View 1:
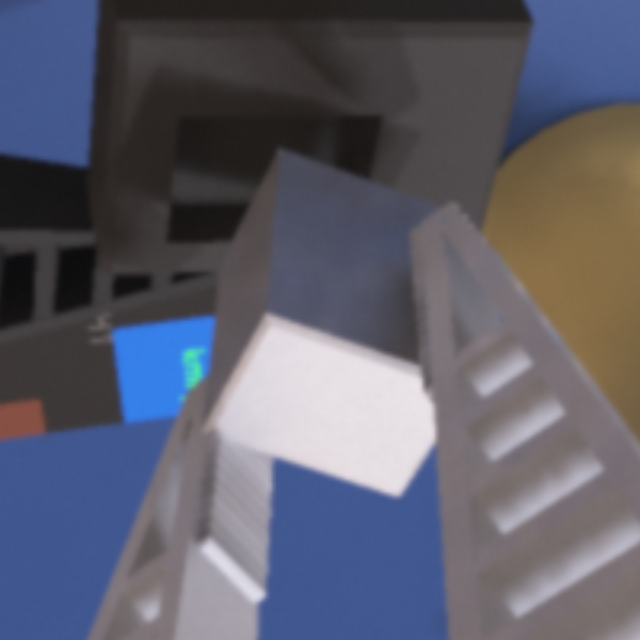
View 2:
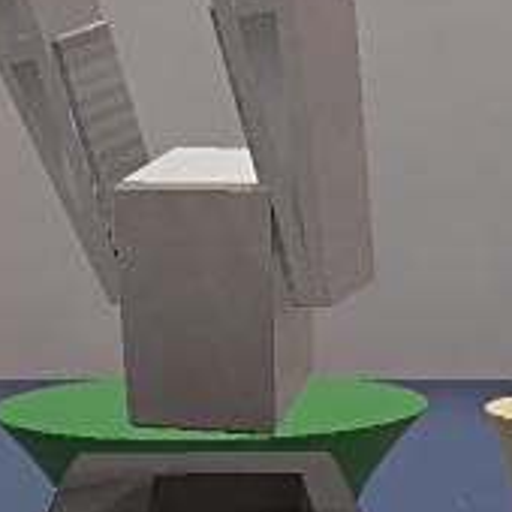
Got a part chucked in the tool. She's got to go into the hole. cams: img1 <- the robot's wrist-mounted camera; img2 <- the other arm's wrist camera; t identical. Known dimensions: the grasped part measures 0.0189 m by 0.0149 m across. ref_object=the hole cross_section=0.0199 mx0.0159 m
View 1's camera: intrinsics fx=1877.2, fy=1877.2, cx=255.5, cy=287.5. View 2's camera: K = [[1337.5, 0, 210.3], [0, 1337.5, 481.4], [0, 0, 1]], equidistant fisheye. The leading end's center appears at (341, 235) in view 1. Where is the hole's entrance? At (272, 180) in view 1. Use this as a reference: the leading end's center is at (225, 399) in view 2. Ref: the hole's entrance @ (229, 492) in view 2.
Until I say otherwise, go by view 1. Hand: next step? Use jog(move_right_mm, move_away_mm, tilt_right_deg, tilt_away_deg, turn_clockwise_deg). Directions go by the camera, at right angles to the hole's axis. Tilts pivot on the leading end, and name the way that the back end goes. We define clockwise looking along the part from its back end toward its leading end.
jog(-5.1, -1.5, 11, 6, -16)
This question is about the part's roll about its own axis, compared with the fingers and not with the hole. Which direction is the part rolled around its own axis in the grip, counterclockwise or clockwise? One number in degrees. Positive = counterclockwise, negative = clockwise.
+28
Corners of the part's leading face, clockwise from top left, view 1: (283, 151), (456, 214), (395, 314), (229, 256)
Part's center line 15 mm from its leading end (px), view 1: (337, 338)
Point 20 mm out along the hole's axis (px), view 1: (306, 320)
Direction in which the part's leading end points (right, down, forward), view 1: [0.06, -0.64, 0.77]
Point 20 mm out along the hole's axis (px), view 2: (228, 294)
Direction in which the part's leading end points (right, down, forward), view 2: [0.04, 0.91, 0.41]
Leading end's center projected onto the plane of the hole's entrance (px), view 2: (225, 482)
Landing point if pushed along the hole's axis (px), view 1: (325, 178)
